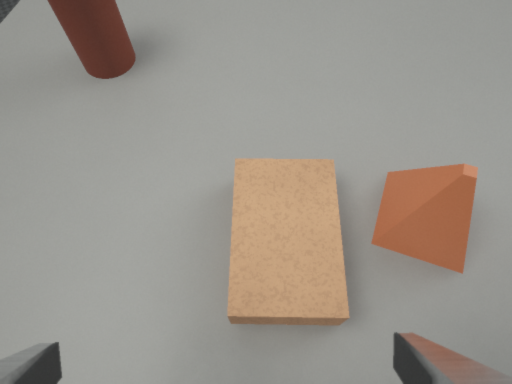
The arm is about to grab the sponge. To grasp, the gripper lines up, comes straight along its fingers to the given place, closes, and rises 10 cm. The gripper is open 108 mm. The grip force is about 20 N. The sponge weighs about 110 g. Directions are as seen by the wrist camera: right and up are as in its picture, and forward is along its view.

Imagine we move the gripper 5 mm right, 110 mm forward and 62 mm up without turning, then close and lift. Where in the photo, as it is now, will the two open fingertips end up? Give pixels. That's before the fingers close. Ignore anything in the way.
(162, 178) and (334, 174)

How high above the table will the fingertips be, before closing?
15 mm

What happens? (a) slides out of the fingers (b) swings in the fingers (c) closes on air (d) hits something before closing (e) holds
e

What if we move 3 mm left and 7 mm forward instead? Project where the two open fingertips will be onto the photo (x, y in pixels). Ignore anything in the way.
(62, 350) and (376, 341)

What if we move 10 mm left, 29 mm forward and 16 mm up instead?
(72, 288) and (340, 281)

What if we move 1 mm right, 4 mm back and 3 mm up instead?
(55, 355) and (399, 345)

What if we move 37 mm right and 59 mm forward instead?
(202, 303) and (424, 297)

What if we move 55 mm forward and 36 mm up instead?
(122, 230) and (349, 224)

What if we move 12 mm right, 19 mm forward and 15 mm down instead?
(120, 375) and (406, 367)
